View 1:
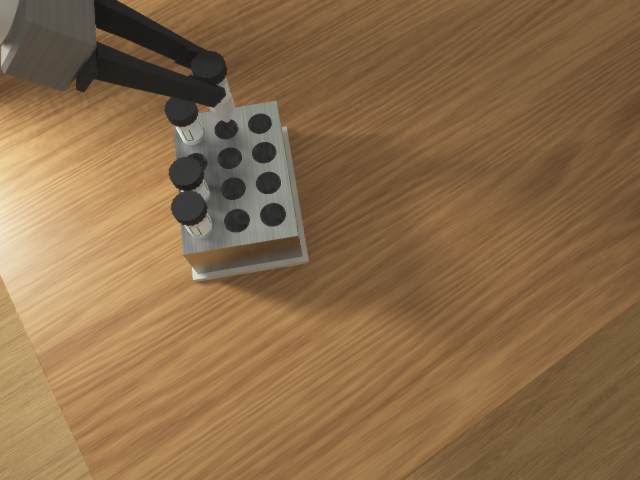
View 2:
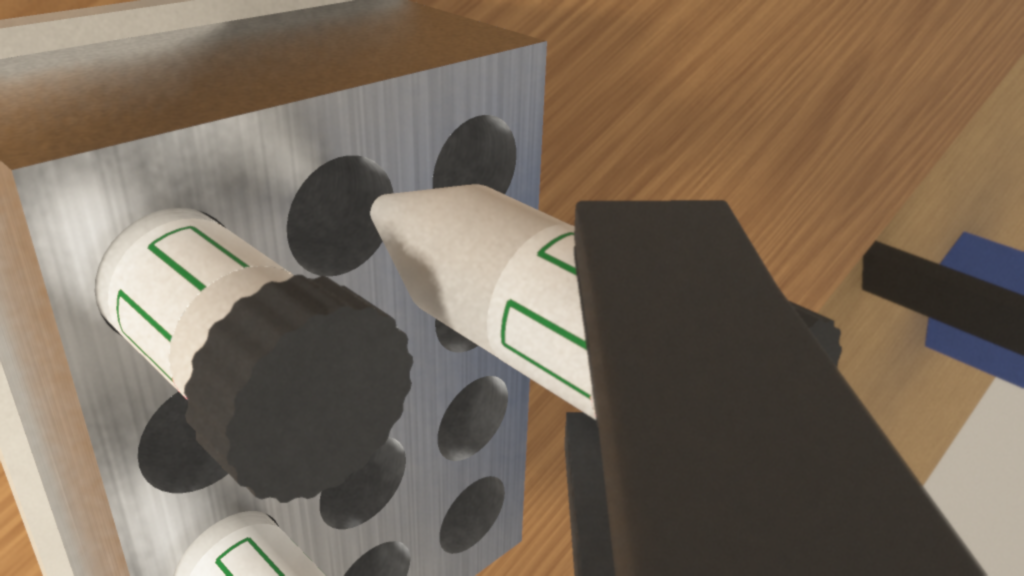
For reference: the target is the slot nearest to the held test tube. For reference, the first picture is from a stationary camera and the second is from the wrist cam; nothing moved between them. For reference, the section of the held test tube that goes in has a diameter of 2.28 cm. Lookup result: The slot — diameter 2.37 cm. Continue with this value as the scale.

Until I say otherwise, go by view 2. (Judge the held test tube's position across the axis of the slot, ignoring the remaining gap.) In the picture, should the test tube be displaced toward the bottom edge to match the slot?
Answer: Yes
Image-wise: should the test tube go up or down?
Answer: Down
